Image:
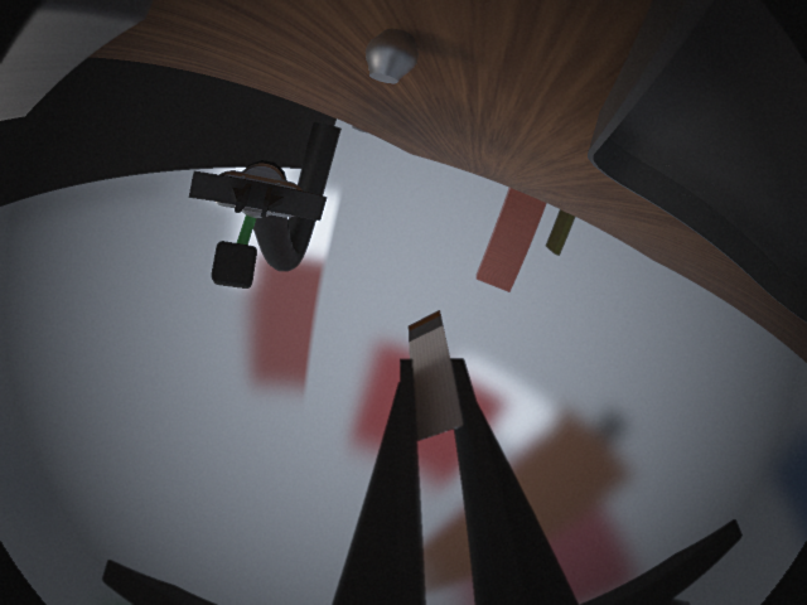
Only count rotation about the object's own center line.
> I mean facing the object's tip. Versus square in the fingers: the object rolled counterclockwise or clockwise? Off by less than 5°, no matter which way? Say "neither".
Clockwise
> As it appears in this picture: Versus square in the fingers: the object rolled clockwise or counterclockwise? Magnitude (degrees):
32° counterclockwise
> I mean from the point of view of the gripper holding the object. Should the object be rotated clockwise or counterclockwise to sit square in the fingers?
Clockwise
